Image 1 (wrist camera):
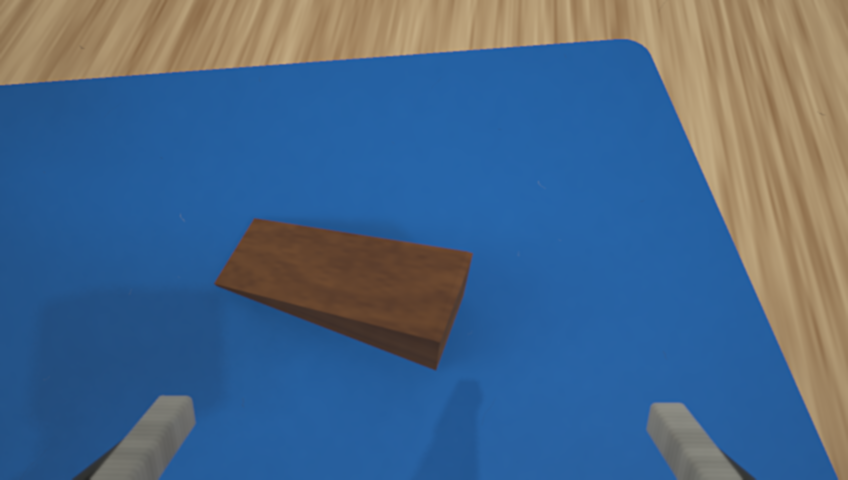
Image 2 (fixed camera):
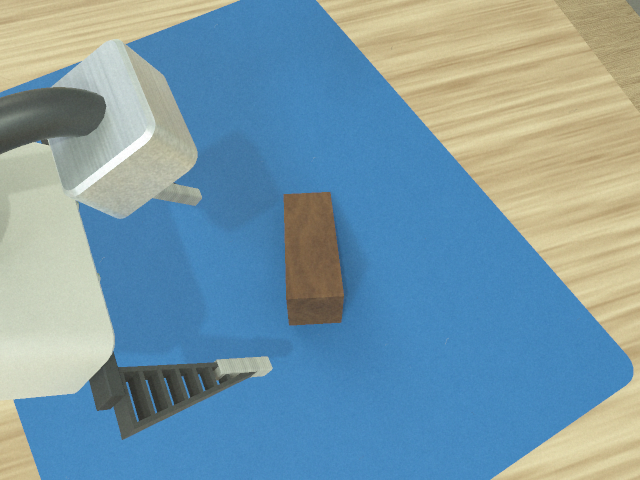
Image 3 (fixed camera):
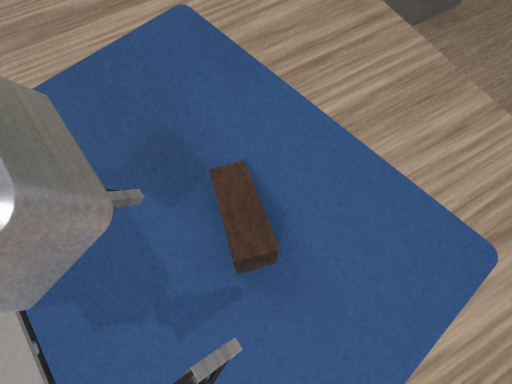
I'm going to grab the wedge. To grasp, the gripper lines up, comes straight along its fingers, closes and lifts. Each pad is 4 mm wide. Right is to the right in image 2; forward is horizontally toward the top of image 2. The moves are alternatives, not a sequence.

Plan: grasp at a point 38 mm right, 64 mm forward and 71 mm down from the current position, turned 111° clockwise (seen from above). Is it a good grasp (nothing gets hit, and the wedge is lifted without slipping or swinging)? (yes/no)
yes

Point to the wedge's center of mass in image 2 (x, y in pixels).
(311, 265)

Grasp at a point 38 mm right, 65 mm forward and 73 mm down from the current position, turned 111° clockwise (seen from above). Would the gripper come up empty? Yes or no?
No

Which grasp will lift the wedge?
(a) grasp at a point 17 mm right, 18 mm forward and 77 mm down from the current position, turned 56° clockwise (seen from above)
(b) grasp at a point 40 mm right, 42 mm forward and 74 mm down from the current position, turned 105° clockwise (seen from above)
(b)

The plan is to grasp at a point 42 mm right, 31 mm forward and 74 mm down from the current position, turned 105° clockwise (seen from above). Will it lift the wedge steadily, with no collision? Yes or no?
Yes

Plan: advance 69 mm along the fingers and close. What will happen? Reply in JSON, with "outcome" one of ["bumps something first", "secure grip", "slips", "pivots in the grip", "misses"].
{"outcome": "slips"}

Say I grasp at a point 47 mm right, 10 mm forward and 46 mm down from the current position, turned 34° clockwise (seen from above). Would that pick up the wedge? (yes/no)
no

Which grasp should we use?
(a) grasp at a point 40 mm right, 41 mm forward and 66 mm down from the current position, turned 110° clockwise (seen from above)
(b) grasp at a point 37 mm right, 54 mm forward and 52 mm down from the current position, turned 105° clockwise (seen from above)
(a)
